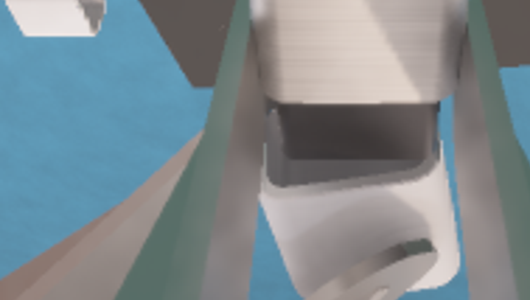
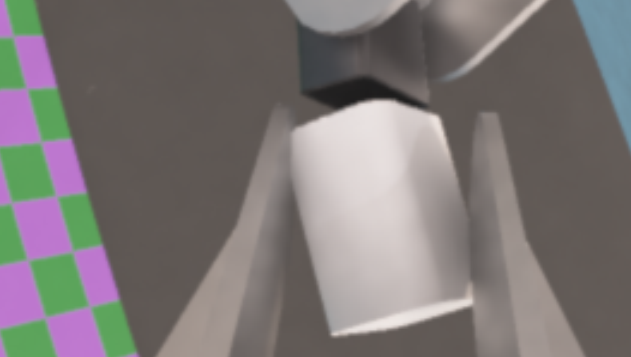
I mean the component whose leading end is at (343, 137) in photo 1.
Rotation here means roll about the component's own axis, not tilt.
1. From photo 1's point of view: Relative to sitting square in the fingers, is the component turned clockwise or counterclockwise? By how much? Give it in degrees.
Clockwise, 26°
